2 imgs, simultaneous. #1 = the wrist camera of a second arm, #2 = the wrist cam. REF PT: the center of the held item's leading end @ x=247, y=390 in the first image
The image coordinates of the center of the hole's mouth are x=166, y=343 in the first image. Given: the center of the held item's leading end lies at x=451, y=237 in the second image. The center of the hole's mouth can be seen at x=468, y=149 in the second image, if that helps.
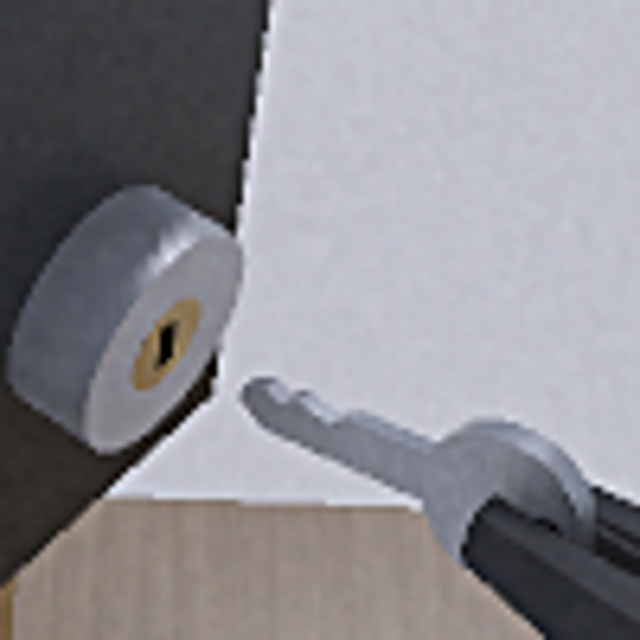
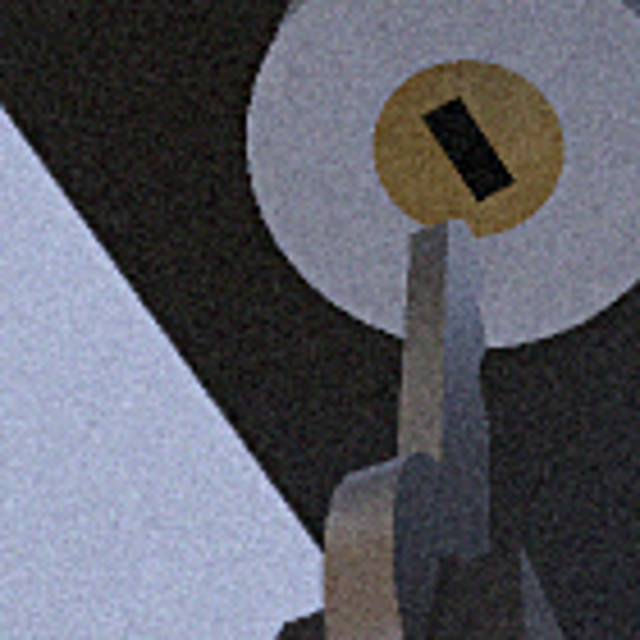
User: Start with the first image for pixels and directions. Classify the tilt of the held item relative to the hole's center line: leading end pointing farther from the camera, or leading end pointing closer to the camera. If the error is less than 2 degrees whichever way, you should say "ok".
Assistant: farther

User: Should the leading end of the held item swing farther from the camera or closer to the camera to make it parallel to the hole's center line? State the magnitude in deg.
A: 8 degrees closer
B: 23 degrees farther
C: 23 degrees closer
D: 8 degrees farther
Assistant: A

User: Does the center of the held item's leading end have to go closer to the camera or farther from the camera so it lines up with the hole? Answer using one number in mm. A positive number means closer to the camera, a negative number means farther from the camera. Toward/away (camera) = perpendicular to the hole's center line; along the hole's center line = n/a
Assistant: -0.2

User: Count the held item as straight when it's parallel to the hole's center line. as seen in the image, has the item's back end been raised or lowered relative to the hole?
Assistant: it's been raised.

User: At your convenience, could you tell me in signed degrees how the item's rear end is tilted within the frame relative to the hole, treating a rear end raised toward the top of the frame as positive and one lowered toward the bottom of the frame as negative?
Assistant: +8°

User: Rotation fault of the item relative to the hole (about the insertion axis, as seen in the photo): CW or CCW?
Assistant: CW

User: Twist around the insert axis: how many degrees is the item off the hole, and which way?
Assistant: 9°, clockwise
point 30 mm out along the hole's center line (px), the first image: x=380, y=482
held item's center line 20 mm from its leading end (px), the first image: x=398, y=457
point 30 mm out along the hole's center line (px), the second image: x=418, y=387
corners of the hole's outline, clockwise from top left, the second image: x=420, y=116, x=459, y=95, x=516, y=181, x=478, y=202
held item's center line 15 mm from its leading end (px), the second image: x=447, y=404
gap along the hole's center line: 11.4 mm
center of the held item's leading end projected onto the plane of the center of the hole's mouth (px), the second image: x=468, y=158
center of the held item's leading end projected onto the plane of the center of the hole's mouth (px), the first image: x=168, y=339

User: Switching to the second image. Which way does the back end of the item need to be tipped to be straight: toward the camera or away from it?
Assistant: The back end needs to be tipped toward the camera.

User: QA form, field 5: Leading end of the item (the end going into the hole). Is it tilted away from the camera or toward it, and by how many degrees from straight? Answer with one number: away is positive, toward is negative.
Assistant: -9°
